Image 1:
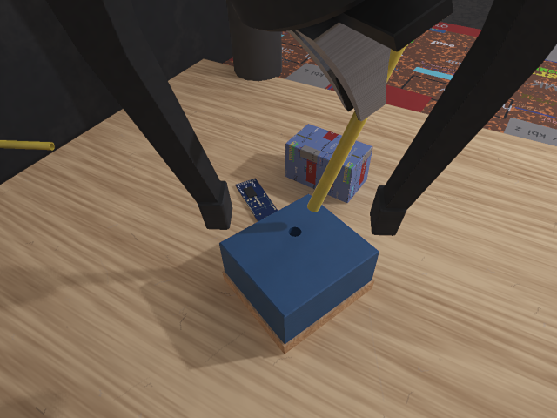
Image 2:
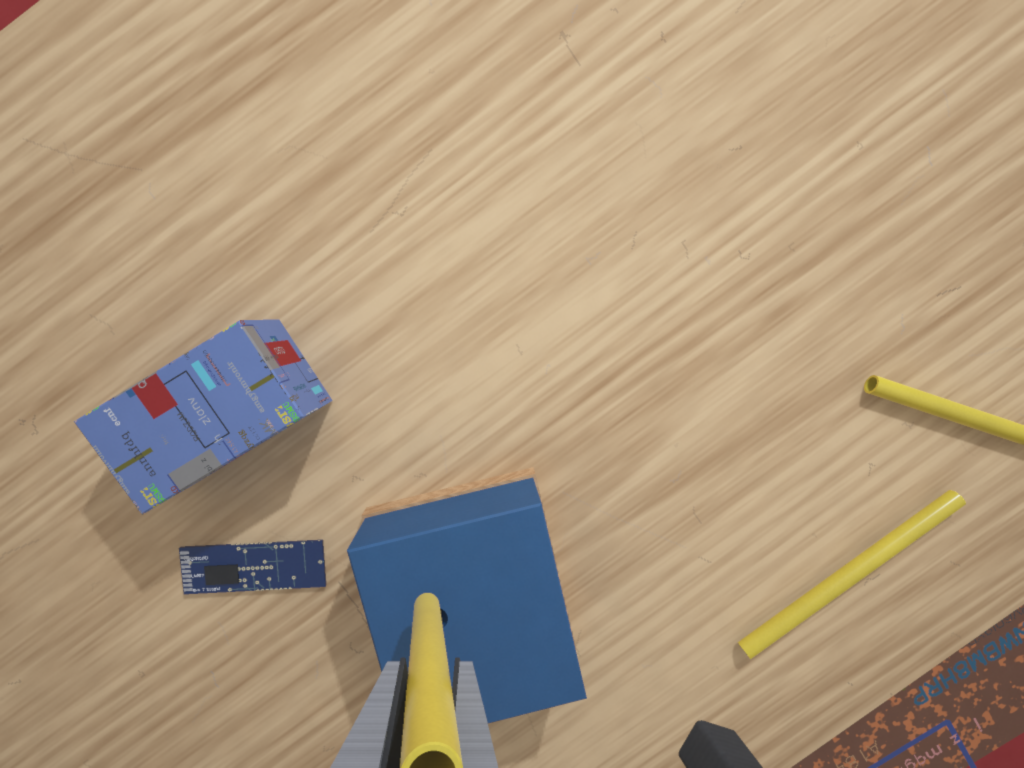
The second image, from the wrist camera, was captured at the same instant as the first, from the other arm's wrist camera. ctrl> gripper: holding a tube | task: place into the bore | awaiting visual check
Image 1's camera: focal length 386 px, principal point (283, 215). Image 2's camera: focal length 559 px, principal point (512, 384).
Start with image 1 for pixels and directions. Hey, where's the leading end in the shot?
(312, 207)

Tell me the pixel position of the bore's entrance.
(295, 231)

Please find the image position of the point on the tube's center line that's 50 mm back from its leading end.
(345, 145)

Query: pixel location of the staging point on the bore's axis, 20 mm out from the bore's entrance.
(295, 210)

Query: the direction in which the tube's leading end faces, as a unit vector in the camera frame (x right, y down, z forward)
[-0.31, 0.69, 0.65]

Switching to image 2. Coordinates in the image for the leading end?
(426, 606)

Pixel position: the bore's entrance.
(435, 619)

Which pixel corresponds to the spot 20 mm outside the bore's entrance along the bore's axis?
(430, 652)

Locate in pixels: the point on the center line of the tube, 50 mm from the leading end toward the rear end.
(427, 645)

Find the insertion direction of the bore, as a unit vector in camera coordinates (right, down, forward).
[-0.06, -0.12, 0.99]

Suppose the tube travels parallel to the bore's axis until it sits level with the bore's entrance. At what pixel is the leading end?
(431, 583)

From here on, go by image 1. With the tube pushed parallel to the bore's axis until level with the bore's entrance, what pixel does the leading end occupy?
(311, 224)

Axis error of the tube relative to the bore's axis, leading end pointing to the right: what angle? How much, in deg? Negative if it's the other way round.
-19

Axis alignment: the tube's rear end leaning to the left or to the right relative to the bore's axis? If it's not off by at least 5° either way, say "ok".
right

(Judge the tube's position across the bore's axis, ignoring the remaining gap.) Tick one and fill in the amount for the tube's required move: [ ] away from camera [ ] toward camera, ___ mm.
Toward camera, 7.6 mm

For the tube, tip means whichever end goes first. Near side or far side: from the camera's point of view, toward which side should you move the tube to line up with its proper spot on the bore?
Near side

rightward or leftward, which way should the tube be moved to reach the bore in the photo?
leftward

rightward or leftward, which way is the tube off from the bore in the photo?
rightward

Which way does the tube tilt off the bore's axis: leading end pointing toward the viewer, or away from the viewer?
toward

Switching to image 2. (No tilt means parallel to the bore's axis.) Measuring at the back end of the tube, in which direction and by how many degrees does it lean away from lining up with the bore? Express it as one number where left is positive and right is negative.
-3°

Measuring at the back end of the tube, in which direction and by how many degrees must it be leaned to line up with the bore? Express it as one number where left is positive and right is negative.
+3°

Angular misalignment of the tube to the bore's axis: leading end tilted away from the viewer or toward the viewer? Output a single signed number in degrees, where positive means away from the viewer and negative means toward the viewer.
19

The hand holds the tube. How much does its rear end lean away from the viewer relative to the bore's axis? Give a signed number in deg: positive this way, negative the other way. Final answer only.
-19
